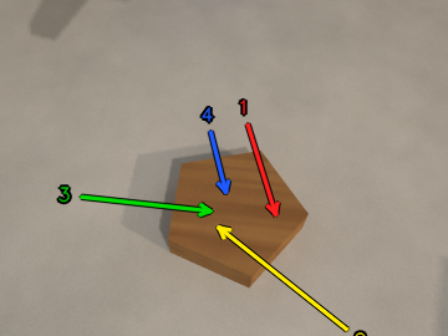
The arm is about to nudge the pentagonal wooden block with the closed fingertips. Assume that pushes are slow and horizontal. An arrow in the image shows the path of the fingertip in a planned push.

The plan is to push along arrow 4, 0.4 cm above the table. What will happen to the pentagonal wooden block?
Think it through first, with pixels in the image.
The push goes from [210, 132] to [225, 192].
In the image, it goes mostly down.
The center of mass is at [233, 213].
The push's line passes through the center of mass.
Pushing down, through the center of mass, slides it with almost no turn.
Answer: It slides along with almost no turn.
